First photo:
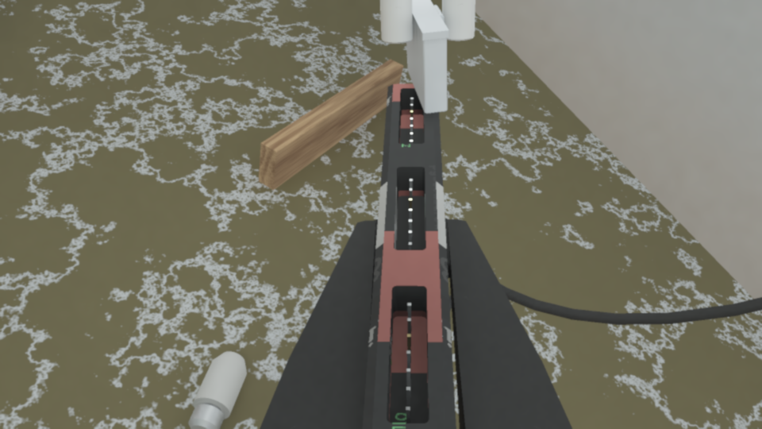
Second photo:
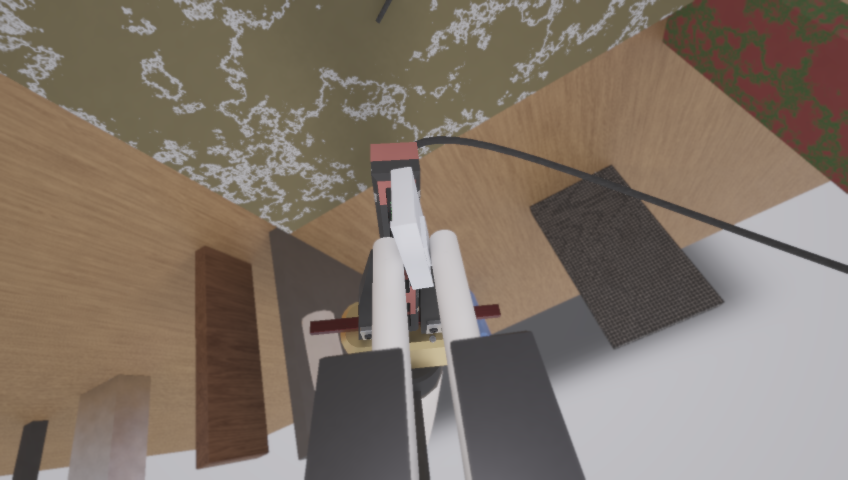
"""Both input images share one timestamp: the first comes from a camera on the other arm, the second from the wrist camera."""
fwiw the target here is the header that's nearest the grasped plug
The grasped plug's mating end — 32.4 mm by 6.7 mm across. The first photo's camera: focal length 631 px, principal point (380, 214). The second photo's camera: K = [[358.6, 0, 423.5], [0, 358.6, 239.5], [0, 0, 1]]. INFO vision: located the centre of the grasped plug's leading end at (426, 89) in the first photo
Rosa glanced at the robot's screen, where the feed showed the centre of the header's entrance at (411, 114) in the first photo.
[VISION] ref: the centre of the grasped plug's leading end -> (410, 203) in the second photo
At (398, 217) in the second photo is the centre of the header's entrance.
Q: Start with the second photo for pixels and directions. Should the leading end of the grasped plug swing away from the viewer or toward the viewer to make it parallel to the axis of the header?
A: toward
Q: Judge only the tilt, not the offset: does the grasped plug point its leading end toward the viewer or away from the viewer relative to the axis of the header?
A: away
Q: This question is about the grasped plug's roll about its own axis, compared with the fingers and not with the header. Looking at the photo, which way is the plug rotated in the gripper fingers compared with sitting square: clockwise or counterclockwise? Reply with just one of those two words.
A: counterclockwise
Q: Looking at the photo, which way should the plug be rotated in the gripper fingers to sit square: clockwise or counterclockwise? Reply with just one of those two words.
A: clockwise
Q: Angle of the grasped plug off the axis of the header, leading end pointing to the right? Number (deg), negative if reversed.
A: 1
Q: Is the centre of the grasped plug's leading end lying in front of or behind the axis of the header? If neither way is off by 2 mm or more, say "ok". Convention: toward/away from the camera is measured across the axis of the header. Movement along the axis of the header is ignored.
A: in front
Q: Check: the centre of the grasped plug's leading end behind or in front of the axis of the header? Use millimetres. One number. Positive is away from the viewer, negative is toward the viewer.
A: -10.5
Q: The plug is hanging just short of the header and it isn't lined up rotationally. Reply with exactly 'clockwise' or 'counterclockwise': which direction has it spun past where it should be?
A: counterclockwise
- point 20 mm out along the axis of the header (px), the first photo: (410, 52)
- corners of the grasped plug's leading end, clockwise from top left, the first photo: (407, 70), (427, 68), (447, 111), (424, 114)
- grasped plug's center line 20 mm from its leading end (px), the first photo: (424, 26)
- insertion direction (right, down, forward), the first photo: [0.04, 0.78, 0.63]
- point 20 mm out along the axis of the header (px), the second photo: (401, 262)
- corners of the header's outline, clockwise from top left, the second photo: (385, 187), (407, 186), (408, 242), (390, 244)
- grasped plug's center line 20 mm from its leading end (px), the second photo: (413, 248)
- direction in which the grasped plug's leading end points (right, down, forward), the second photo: [-0.08, -0.78, 0.62]
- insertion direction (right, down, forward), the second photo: [-0.10, -0.81, 0.58]
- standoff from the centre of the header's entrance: 2.5 mm
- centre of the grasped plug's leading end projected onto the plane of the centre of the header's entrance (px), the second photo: (409, 197)
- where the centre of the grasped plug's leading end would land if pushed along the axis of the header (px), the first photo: (426, 96)
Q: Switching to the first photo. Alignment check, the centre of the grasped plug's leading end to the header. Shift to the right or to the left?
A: left
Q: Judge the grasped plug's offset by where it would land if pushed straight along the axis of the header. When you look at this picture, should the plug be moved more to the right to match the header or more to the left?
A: left
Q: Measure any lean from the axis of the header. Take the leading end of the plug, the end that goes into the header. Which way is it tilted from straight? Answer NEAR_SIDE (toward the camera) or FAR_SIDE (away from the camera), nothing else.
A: NEAR_SIDE
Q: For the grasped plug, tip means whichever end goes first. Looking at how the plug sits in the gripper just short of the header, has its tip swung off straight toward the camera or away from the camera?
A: Its tip has swung 3° toward the camera.
